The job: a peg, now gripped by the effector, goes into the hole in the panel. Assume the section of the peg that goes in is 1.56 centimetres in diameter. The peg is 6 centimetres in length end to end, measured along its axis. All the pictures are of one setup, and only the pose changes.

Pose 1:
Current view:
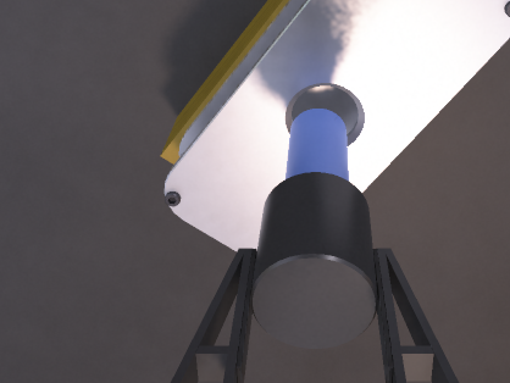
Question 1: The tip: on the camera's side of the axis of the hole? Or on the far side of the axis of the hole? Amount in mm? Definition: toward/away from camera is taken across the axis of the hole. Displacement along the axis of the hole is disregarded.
far side, 2 mm
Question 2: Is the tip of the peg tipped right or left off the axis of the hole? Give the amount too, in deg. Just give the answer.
right, 1°
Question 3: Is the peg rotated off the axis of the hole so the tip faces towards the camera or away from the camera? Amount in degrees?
towards, 2°
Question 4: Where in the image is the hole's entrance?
(325, 118)

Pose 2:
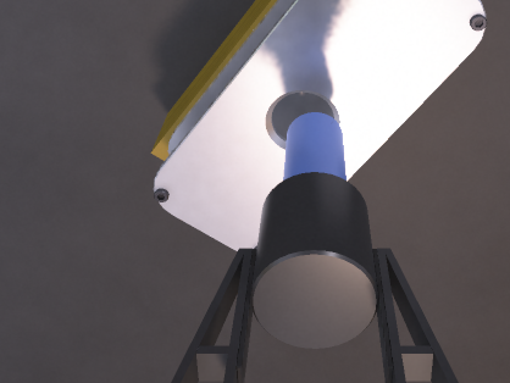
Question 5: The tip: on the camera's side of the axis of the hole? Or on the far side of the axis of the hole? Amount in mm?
camera's side, 4 mm
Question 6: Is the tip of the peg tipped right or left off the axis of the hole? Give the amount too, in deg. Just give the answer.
0°
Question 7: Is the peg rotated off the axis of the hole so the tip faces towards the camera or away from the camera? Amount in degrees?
away, 2°
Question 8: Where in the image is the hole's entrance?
(302, 122)

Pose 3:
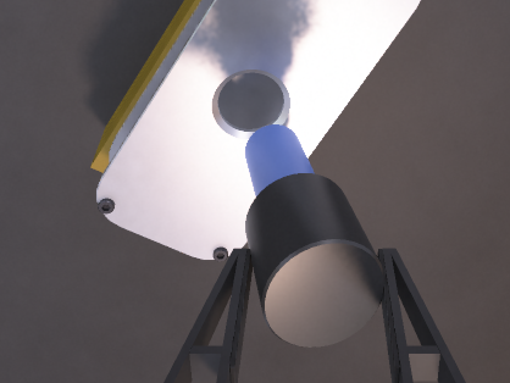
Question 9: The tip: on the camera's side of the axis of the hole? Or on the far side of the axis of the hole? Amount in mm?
far side, 10 mm
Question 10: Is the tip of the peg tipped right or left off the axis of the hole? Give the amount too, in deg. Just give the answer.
left, 6°
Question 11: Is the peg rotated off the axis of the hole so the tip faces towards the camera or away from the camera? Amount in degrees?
away, 3°
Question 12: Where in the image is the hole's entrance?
(251, 105)

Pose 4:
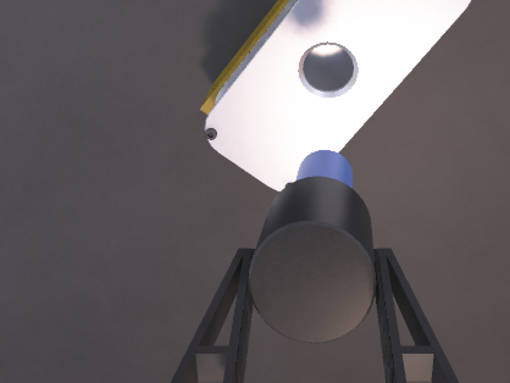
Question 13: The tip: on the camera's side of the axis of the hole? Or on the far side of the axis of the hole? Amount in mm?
far side, 10 mm
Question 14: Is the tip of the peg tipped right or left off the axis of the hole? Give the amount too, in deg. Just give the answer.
right, 2°
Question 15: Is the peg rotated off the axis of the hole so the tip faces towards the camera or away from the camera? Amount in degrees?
away, 12°
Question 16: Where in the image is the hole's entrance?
(328, 70)

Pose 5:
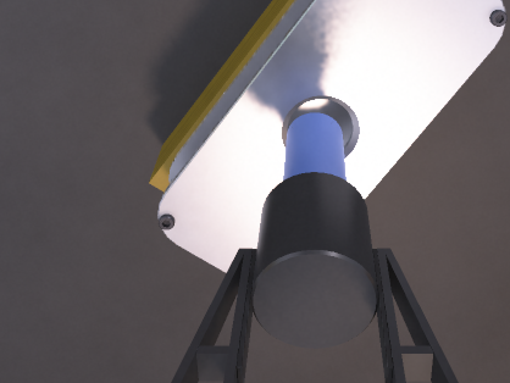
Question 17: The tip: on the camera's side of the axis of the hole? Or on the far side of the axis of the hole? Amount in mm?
camera's side, 1 mm
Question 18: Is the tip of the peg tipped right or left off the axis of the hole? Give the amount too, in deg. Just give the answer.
right, 5°
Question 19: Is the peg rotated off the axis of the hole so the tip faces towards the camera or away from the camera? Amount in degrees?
towards, 4°
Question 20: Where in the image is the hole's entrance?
(320, 132)

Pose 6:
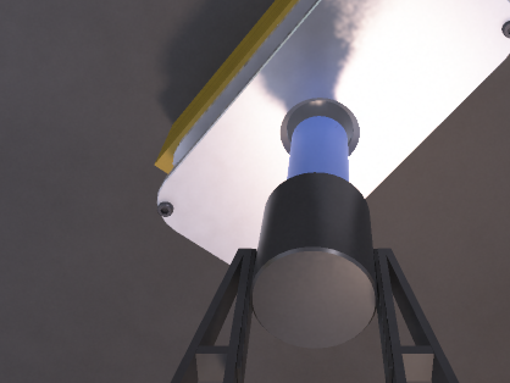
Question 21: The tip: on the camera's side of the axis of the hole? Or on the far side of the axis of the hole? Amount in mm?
far side, 1 mm
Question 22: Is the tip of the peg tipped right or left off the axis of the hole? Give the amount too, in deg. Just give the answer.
right, 1°
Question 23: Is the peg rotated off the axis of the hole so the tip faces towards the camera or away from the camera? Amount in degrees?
away, 1°
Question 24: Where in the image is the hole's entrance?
(320, 133)

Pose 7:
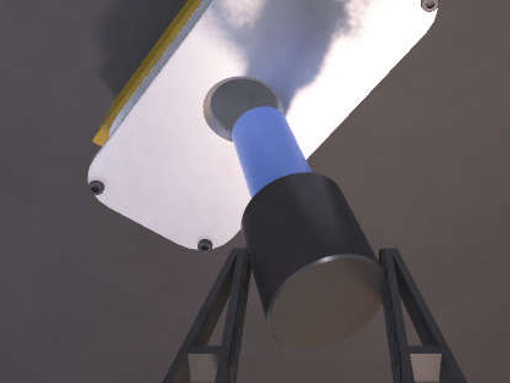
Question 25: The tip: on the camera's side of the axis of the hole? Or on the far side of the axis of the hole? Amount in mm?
far side, 2 mm
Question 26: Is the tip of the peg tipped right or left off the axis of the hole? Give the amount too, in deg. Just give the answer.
left, 17°
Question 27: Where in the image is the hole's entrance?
(243, 110)

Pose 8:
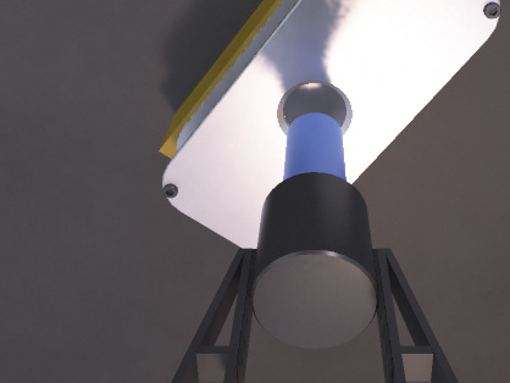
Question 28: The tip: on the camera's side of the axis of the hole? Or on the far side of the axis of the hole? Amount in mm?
0 mm
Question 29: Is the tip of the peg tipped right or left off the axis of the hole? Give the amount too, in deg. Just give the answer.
0°
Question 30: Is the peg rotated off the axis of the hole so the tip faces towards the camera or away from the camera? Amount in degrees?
0°
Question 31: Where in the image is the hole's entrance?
(314, 114)
